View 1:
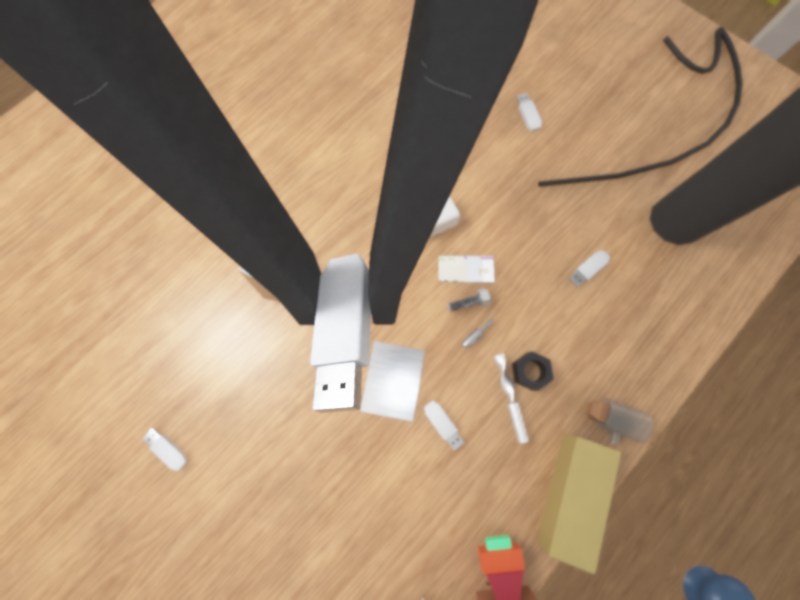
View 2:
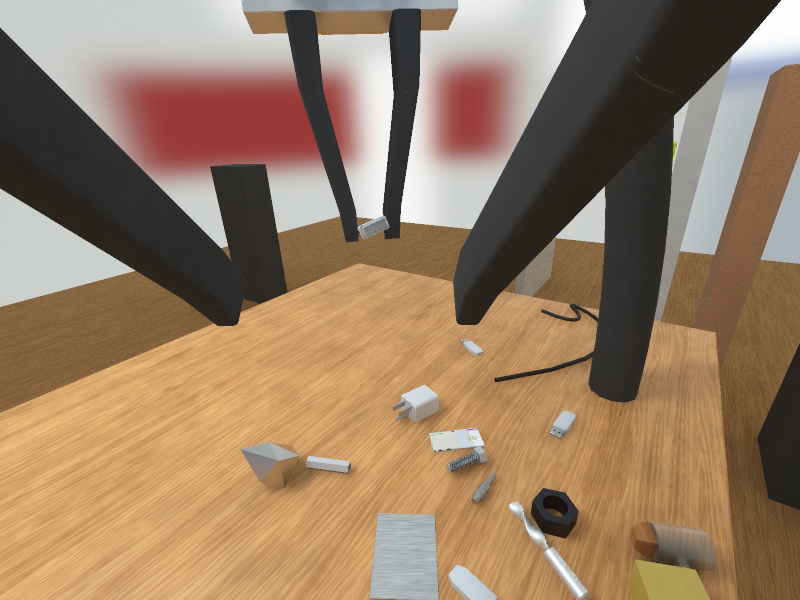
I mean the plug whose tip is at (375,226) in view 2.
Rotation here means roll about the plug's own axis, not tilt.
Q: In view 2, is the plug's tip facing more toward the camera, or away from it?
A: toward
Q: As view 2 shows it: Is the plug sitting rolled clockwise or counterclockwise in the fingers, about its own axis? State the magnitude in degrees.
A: 19.8° counterclockwise
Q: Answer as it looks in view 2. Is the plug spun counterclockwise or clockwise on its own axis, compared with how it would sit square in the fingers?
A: counterclockwise
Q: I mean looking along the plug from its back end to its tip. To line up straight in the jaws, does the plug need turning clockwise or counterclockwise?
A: counterclockwise
